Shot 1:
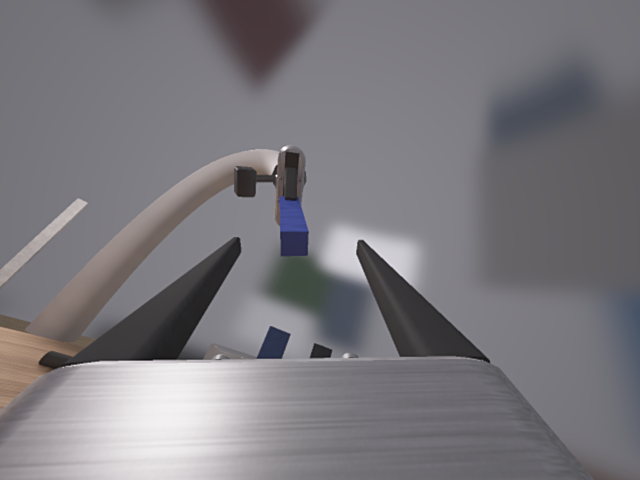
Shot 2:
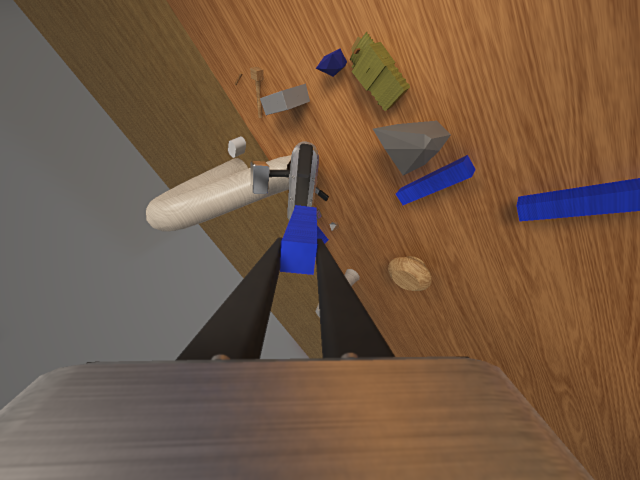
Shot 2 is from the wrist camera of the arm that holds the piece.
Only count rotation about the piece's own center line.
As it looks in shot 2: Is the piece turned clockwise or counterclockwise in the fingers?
Clockwise
